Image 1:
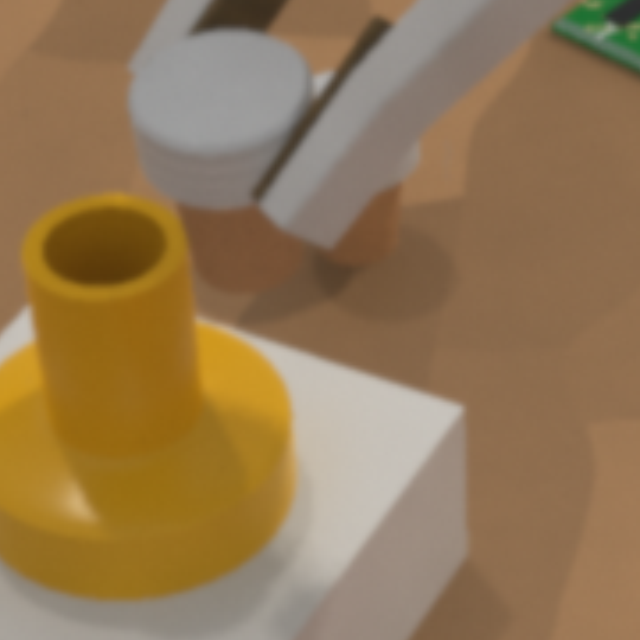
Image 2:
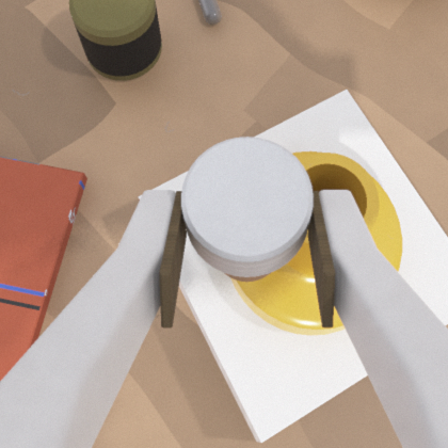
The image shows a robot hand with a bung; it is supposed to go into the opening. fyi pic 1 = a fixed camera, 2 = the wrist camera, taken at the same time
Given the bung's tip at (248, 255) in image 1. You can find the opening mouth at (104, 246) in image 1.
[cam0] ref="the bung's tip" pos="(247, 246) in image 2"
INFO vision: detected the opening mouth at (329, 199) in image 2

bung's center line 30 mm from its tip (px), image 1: (225, 117)
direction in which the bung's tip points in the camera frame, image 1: [0.06, 0.66, 0.75]
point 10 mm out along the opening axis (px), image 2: (334, 188)
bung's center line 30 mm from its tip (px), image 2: (247, 205)
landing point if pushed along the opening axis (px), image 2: (246, 252)
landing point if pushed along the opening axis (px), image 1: (251, 287)
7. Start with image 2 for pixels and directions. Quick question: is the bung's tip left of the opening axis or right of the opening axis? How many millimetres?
left, 17 mm
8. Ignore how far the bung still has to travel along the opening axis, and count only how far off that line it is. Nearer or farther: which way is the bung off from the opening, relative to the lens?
Nearer
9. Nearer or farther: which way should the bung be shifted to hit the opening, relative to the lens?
Farther
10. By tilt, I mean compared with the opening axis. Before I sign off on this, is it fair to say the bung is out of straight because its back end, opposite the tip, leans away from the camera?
Yes
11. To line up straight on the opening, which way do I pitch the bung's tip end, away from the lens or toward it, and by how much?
Away from the lens, 4°
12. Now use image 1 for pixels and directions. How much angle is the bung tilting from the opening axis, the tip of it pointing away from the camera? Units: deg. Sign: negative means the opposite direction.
3
